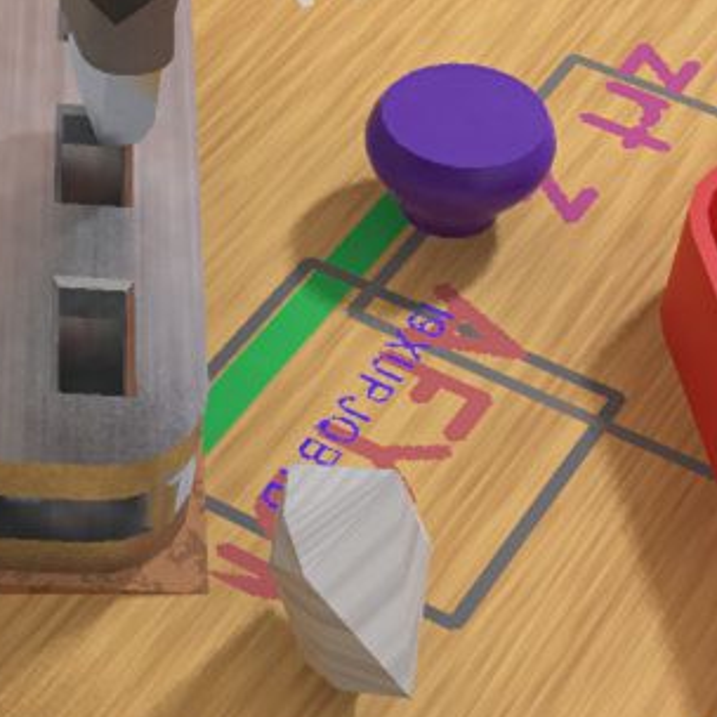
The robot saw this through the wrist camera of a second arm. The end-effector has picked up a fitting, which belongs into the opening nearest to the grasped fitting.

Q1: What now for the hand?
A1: Roll the fitting 15 degrees clockwise, as seen from its back end. Shift the fitting 1.3 mm left and 2.1 mm to the near side. Then push it straight in.
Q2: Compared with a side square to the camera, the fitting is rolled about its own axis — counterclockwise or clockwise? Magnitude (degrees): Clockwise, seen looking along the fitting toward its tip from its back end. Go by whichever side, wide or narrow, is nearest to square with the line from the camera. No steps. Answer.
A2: Counterclockwise, 19 degrees
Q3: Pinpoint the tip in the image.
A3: [107, 114]
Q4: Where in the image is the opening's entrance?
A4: [94, 154]
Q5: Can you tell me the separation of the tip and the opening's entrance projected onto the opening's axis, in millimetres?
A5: 5.4 mm
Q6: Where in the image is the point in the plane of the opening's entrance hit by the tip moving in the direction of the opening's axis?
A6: [104, 146]
